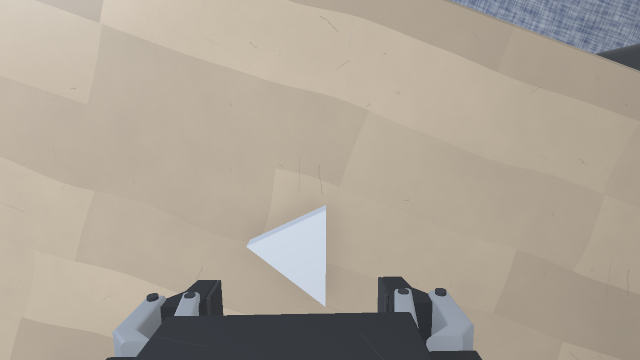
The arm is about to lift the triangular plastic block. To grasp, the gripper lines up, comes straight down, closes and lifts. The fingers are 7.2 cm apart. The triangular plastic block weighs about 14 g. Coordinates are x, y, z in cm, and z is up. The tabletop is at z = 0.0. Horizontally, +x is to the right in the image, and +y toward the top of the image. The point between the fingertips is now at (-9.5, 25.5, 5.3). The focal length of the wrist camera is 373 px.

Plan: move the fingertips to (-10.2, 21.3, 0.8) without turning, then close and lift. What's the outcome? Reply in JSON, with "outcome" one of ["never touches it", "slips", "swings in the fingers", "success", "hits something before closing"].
{"outcome": "never touches it"}

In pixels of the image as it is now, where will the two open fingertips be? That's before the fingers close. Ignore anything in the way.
(233, 332) and (352, 330)

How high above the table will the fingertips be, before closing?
0.8 cm

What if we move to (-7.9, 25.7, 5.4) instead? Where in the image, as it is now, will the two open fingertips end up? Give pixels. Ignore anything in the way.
(257, 302) and (413, 299)

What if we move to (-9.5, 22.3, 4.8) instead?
(228, 359) and (374, 356)

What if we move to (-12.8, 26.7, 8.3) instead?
(115, 314) and (303, 310)

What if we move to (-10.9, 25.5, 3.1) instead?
(207, 283) and (344, 280)

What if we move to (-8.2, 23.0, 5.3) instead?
(252, 352) and (404, 349)

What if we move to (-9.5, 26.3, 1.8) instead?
(238, 259) and (368, 256)
